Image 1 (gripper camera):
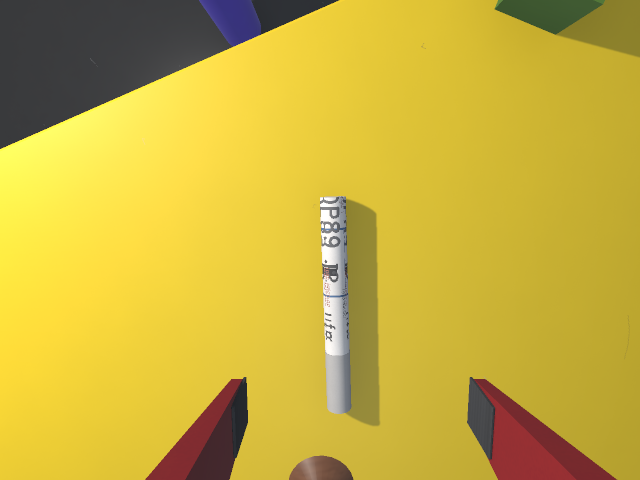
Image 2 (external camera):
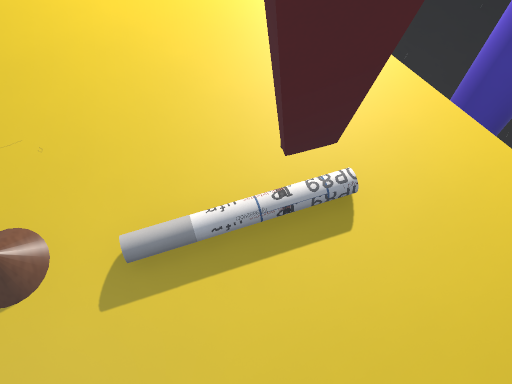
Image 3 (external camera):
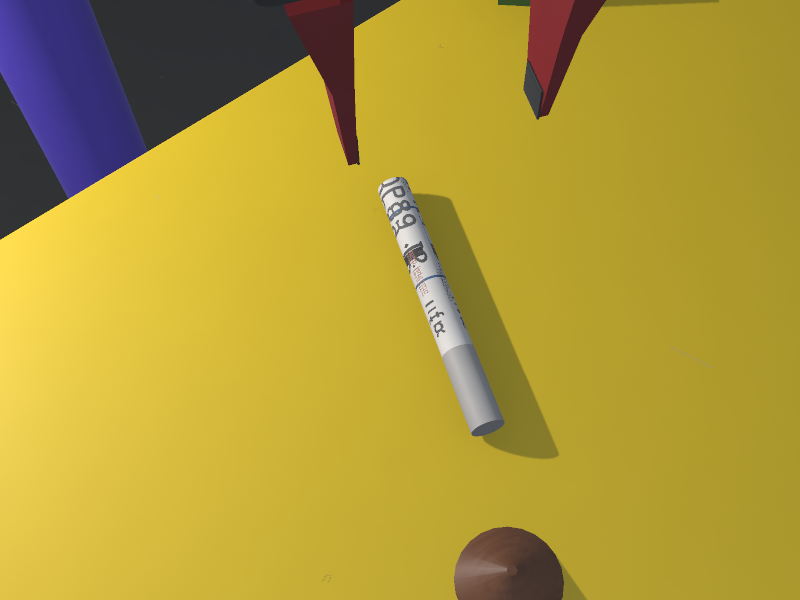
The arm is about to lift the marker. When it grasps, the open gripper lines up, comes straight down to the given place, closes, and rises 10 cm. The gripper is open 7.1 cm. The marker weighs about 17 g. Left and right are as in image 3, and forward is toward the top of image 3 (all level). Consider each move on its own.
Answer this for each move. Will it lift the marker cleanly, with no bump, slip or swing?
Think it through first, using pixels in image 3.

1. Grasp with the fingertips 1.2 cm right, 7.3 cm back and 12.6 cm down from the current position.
Open fingertips: [393, 443] and [540, 401]
Their height above the table: 0.5 cm
Way in: clear.
The fingers overlap it by 1.1 cm from their tips.
Width at the pads: 1.5 cm
Once gripped, the pads press on it head-on.
Weight: about 17 g
Center of mass: [437, 300], 6.4 cm horizontally from the middle of where it's gripped
The pads can hold that.
Answer: Yes.

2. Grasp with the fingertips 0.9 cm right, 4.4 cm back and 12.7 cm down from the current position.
Open fingertips: [385, 385] and [528, 346]
Their height above the table: 0.4 cm
Way in: clear.
The fingers overlap it by 1.2 cm from their tips.
Width at the pads: 1.5 cm
Once gripped, the pads press on it head-on.
Weight: about 17 g
Center of mass: [437, 300], 3.2 cm horizontally from the middle of where it's gripped
The pads can hold that.
Answer: Yes.

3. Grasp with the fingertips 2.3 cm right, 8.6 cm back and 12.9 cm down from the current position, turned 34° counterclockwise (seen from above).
Open fingertips: [442, 510] and [537, 395]
Their height above the table: 0.3 cm
Way in: clear.
The fingers overlap it by 1.4 cm from their tips.
They only catch its edge, so the first finger pushes it aside.
Answer: No.

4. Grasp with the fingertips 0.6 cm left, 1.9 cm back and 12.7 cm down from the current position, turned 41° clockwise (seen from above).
Open fingertips: [361, 293] and [495, 346]
Their height above the table: 0.4 cm
Way in: clear.
The fingers overlap it by 1.2 cm from their tips.
Width at the pads: 3.2 cm
Once gripped, the pads press on it head-on.
Weight: about 17 g
Center of mass: [437, 300], 1.4 cm horizontally from the middle of where it's gripped
The pads can hold that.
Answer: Yes.

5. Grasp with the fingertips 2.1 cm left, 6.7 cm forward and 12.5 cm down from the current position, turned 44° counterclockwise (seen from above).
Open fingertips: [361, 221] and [427, 122]
Their height above the table: 0.7 cm
Way in: clear.
The fingers overlap it by 0.9 cm from their tips.
They only catch its edge, so the first finger pushes it aside.
Answer: No.

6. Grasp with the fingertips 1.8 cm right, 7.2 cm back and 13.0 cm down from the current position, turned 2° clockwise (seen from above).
Open fingertips: [405, 442] and [552, 406]
Their height above the table: 0.2 cm
Way in: clear.
The fingers overlap it by 1.4 cm from their tips.
Width at the pads: 1.6 cm
Once gripped, the pads press on it head-on.
Weight: about 17 g
Center of mass: [437, 300], 6.5 cm horizontally from the middle of where it's gripped
The pads can hold that.
Answer: Yes.
